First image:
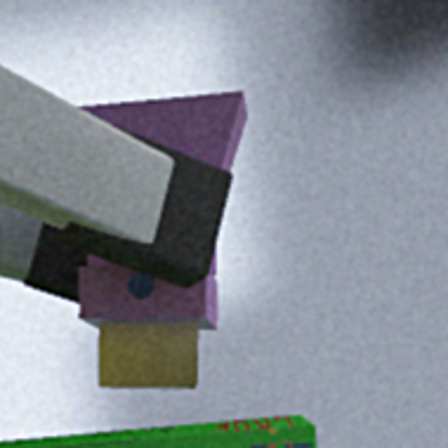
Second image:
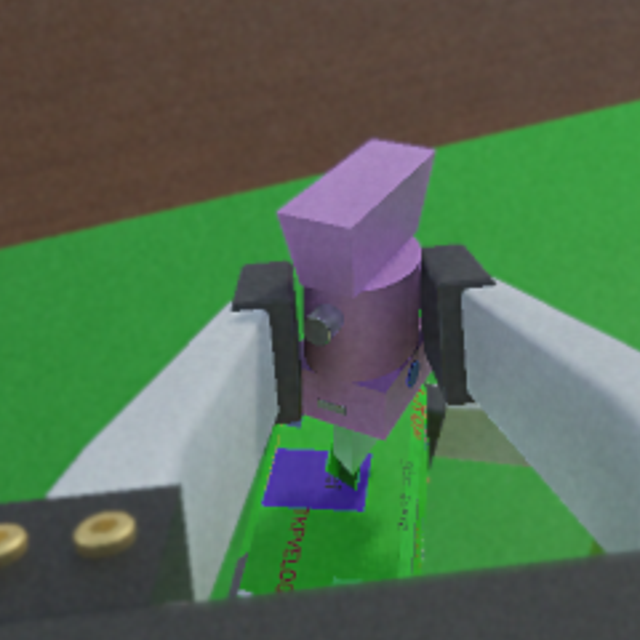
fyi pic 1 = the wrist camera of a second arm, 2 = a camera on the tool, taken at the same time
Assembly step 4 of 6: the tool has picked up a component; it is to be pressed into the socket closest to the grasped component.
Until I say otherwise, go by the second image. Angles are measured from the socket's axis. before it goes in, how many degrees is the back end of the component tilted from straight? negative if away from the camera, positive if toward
-5.6°
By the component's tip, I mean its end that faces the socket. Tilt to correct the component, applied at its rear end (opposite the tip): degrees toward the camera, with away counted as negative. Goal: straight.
5.6°
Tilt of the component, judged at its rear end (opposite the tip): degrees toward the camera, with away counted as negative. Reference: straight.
-5.6°
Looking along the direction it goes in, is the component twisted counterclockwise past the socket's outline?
No.
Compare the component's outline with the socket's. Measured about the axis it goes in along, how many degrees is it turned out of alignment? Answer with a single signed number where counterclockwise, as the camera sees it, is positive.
-18.6 degrees
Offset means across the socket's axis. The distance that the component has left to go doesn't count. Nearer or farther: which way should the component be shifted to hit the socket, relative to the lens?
Farther
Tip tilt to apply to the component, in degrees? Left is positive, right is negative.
-3.8°
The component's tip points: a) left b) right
a
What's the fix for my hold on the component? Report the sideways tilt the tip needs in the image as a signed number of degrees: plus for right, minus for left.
3.8°
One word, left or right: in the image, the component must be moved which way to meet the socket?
left
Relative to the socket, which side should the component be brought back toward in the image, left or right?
Left
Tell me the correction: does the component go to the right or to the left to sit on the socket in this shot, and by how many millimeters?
To the left, 3.0 millimeters
